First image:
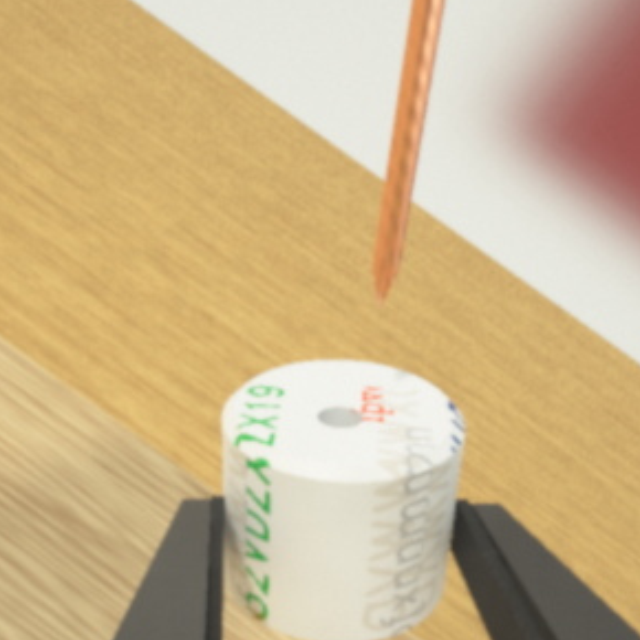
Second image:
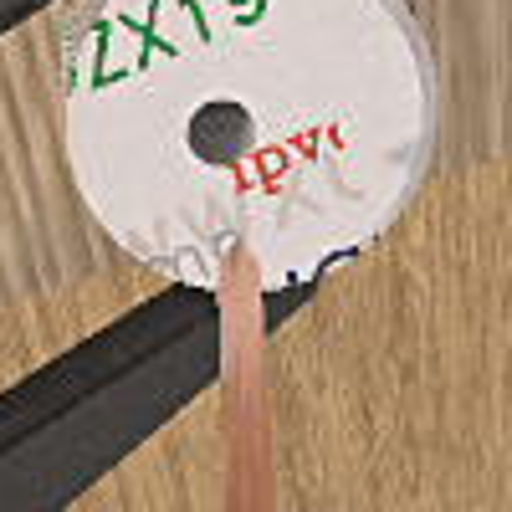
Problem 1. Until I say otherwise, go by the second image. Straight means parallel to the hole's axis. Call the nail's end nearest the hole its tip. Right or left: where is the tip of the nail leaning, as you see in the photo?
right
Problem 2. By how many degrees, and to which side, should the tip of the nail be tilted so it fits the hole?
5° to the left
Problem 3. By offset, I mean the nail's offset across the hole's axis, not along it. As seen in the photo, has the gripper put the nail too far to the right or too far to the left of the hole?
It has put it too far to the left.
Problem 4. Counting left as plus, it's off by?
1 mm
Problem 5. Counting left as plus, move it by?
-1 mm
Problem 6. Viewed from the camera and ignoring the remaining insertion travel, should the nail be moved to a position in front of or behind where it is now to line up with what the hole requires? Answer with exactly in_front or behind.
in_front
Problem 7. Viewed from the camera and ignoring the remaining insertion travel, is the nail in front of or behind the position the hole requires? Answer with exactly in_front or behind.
behind
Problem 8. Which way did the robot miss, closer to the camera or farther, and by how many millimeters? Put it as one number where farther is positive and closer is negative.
+4 mm
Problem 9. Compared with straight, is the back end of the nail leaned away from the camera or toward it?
Away from the camera
